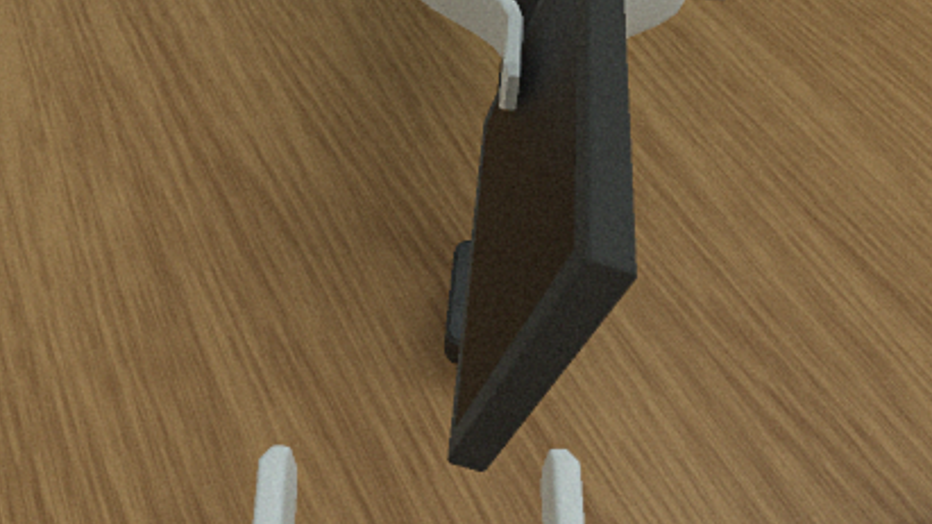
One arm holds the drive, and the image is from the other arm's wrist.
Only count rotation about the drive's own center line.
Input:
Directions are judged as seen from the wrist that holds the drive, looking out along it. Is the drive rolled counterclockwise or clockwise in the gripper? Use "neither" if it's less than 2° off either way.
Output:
Counterclockwise
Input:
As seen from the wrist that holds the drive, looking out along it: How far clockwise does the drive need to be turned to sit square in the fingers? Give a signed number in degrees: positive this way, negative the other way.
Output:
16.8
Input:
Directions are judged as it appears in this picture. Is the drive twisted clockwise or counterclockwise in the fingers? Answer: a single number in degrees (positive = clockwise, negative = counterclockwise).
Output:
16.8
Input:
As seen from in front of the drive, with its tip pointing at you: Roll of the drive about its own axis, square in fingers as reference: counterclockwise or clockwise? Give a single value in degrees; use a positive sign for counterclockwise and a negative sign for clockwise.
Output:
-16.8
